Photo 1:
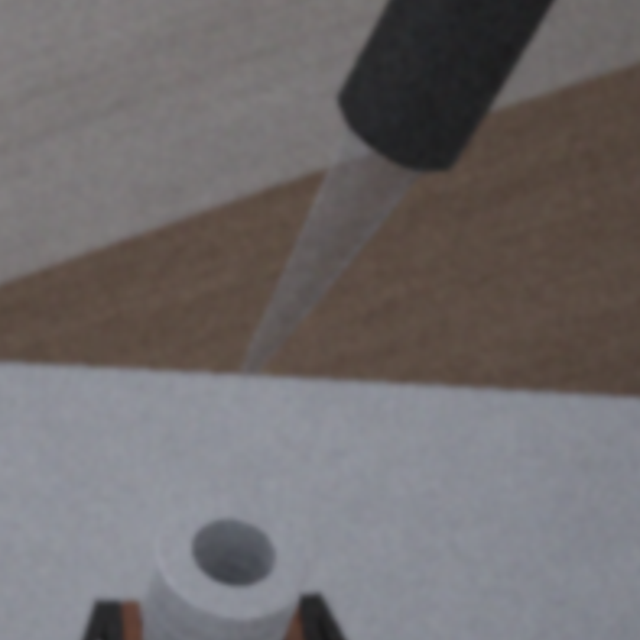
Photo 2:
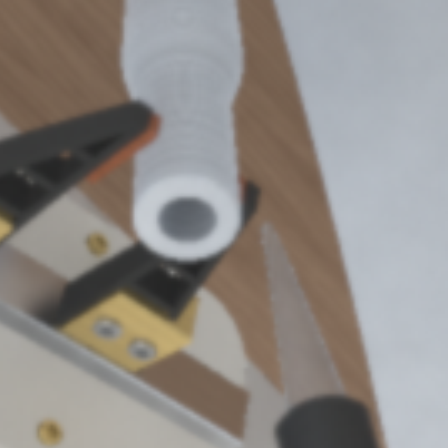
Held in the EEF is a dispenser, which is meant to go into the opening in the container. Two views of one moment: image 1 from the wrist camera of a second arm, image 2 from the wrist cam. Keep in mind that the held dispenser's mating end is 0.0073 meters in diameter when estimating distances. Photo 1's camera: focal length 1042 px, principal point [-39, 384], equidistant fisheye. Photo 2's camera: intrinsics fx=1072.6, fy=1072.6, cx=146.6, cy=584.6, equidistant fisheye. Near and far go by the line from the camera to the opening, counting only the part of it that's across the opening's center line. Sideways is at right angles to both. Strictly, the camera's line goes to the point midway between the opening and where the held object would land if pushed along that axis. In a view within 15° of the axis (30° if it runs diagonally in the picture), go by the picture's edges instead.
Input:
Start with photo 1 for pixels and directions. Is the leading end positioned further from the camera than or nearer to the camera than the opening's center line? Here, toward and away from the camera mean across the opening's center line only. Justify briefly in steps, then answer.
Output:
Photo 1: leading end at [247, 371], opening at [233, 552]
Photo 2: leading end at [266, 225], opening at [187, 220]
Let g be the gap along the axis, d the offset away from photo 1's camera, and s the offset to the right in photo 1
s ≈ -3.1 mm
In photo 1 it looks 16.8 mm out along the axis: 0.65 g + 0.76 d + 0.02 s = 16.8
In photo 2 it looks 0.9 mm out along the axis: 0.61 g - 0.33 d + 0.72 s = 0.9
Solving: g = 11.7 mm, d = 12.2 mm
=> Further
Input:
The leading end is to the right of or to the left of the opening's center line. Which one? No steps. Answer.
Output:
Left
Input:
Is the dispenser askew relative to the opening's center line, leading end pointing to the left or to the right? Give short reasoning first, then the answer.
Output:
Leading end at [247, 371]
30 mm back along its center line: [405, 113]
If it were straight, that would be at [305, 84]
The difference has a component of 104.3 px to the right
At about 12.53 px/mm, that's 104.3 / 12.53 = 8.3 mm
Its tail end leans asin(8.3 / 30) = 16° that way, so its leading end points to the left
=> Left
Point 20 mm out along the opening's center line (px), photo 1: [277, 397]
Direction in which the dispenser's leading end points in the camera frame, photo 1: [-0.27, 0.68, 0.69]
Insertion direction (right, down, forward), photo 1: [0.01, 0.74, 0.67]
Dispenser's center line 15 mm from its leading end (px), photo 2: [294, 323]
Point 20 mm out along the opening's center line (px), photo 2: [189, 317]
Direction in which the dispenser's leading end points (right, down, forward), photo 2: [-0.17, -0.93, 0.33]
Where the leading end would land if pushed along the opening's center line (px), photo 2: [260, 172]
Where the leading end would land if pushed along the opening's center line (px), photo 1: [227, 455]
